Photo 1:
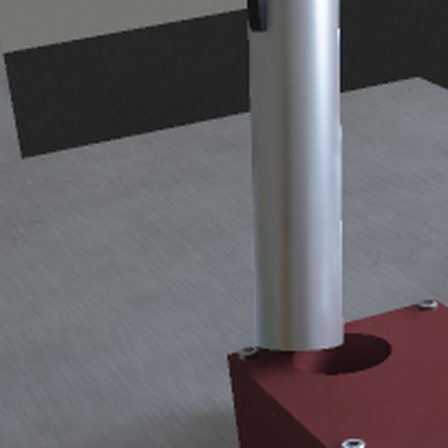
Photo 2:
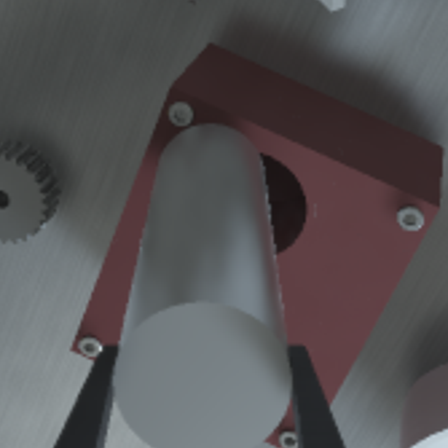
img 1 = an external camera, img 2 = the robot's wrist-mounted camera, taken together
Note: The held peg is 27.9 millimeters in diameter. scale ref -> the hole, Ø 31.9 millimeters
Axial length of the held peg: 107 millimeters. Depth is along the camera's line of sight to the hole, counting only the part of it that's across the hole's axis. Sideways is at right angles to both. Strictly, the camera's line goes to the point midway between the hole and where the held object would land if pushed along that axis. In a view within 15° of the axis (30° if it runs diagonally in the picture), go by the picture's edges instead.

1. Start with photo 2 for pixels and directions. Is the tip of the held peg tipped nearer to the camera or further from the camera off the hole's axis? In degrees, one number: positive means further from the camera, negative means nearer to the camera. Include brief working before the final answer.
Tip at [210, 175]
50 mm back along its center line: [207, 247]
If it were straight, that would be at [155, 265]
The difference has a component of 37.4 px nearer to the camera
At about 4.02 px/mm, that's 37.4 / 4.02 = 9.3 mm
Its back end leans asin(9.3 / 50) = 11° that way, so its tip points further from the camera
Answer: 11
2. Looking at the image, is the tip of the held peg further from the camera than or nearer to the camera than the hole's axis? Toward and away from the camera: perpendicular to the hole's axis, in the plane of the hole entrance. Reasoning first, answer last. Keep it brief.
Photo 2: tip at [210, 175], hole at [247, 205]
Photo 1: tip at [298, 342], hole at [342, 353]
Let g be the gap along the axis, d the offset away from photo 2's camera, and s the offset to the right in photo 2
s ≈ -12.3 mm
In photo 2 it looks -2.8 mm out along the axis: 0.46 g + 0.89 d + 0.05 s = -2.8
In photo 1 it looks 4.9 mm out along the axis: 0.92 g - 0.38 d + 0.12 s = 4.9
Solving: g = 4.9 mm, d = -5.0 mm
Answer: Nearer
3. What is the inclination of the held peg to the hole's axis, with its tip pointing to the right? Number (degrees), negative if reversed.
-9
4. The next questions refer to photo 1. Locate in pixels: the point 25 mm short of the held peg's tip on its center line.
[297, 264]
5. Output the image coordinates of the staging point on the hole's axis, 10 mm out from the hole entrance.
[339, 324]
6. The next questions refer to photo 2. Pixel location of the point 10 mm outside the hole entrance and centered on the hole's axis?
[239, 221]
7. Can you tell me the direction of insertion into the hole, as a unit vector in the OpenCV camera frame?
[0.22, -0.38, 0.90]
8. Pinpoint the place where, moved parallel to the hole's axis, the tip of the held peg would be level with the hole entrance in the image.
[214, 168]
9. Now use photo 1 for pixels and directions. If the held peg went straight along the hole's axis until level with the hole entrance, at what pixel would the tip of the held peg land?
[300, 356]
